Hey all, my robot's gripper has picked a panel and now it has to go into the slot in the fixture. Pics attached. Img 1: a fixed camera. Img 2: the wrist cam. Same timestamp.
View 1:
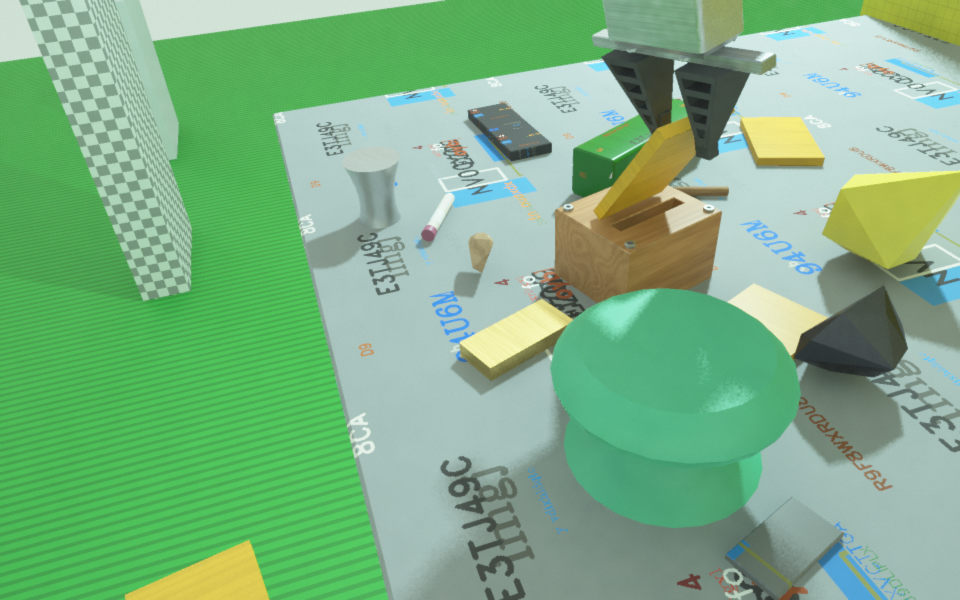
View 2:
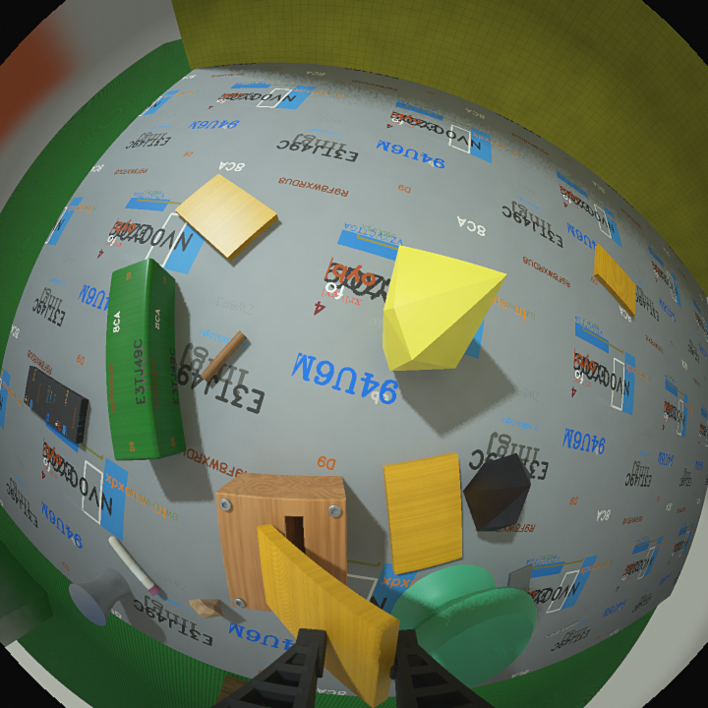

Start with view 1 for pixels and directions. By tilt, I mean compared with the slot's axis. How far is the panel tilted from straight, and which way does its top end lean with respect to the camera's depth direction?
27 degrees, top end toward the camera

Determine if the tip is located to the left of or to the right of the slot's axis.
Left

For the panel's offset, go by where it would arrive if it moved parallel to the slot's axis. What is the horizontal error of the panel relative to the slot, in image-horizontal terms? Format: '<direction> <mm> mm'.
left 12 mm

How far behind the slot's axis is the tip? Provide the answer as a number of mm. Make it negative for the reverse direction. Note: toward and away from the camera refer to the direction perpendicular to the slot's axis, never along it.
8

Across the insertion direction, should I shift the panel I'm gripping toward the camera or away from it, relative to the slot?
I should shift it toward the camera.

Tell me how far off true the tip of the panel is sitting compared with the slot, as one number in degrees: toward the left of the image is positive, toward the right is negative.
23°

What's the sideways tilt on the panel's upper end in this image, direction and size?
Right, 23°

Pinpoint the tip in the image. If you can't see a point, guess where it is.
[627, 201]

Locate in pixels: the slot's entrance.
[648, 213]

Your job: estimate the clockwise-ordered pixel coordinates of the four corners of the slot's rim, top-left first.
[610, 224], [673, 197], [684, 202], [620, 230]

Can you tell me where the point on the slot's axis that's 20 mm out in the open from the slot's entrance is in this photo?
[651, 182]

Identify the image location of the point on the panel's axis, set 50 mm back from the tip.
[668, 153]

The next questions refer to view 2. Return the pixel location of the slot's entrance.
[296, 561]

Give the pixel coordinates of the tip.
[267, 566]

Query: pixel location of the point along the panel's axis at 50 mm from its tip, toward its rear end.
[326, 626]

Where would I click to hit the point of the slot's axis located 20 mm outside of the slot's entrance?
[292, 583]

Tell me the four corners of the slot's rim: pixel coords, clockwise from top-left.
[284, 516], [303, 517], [308, 598], [291, 598]

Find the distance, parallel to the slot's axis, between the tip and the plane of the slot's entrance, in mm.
3 mm

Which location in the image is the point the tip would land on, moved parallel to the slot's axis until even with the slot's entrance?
[268, 563]

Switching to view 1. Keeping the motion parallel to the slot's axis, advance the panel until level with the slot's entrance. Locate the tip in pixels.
[627, 205]
